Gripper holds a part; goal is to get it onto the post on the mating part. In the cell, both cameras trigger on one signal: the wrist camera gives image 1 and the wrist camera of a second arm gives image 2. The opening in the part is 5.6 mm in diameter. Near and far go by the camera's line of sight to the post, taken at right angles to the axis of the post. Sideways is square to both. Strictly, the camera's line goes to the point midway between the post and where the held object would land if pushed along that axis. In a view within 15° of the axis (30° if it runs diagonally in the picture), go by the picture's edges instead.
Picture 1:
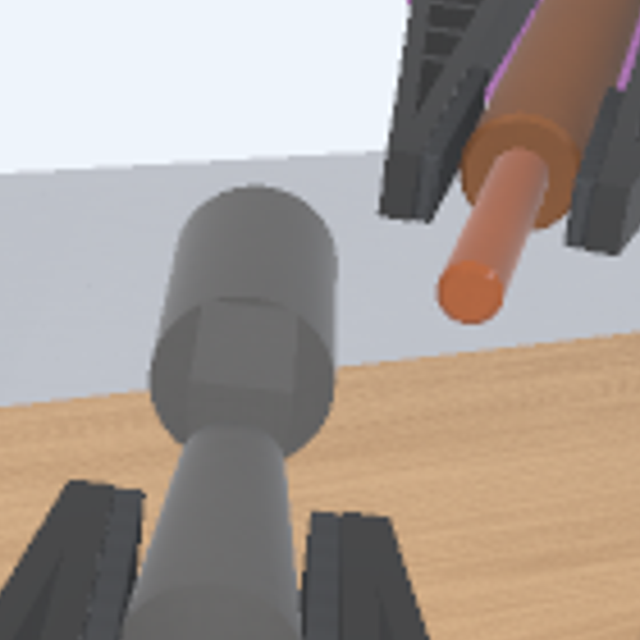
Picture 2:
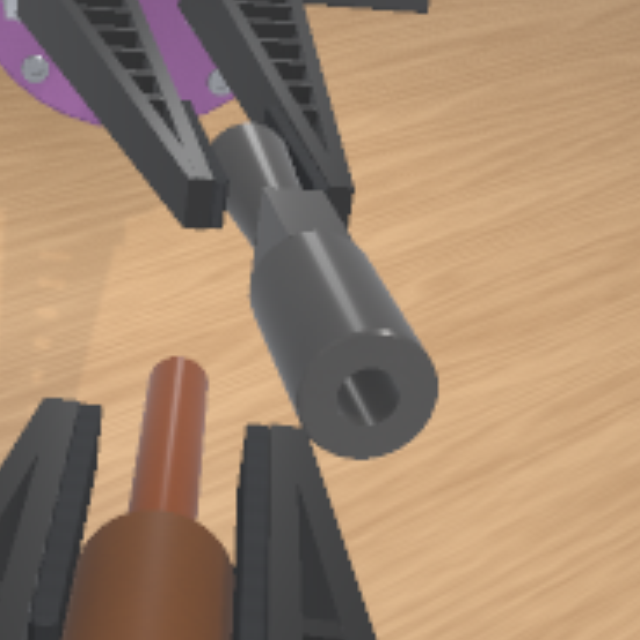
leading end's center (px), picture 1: [255, 262]
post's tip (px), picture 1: [468, 295]
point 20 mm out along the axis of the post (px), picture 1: [429, 388]
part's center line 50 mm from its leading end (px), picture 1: [222, 546]
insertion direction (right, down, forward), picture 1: [0.27, -0.37, 0.89]
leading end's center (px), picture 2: [368, 397]
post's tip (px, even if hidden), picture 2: [178, 381]
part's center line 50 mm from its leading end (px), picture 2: [267, 205]
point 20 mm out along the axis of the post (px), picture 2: [188, 297]
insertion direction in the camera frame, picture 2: [-0.06, 0.42, -0.91]
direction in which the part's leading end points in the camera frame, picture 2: [0.12, 0.43, -0.89]
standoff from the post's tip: 0.001 m
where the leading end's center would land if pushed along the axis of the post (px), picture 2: [368, 402]
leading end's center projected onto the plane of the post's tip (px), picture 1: [259, 257]

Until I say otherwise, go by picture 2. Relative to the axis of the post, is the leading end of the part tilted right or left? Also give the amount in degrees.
right, 10°

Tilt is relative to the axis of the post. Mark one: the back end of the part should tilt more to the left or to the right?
right

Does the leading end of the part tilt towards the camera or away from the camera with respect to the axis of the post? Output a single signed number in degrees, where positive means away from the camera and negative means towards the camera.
1

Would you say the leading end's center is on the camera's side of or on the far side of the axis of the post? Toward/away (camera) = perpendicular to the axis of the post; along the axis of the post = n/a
far side

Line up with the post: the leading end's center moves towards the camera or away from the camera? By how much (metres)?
towards, 0.002 m
